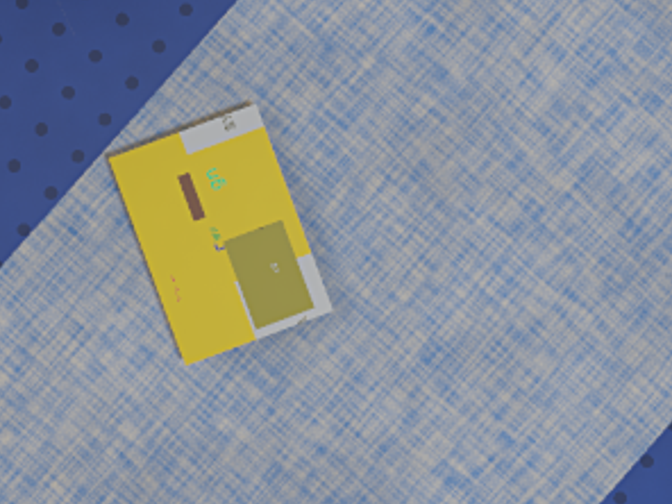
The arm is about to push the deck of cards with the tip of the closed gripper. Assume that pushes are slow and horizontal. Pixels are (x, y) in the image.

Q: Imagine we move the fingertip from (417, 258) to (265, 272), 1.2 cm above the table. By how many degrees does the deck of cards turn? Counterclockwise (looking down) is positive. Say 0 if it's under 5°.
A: -30
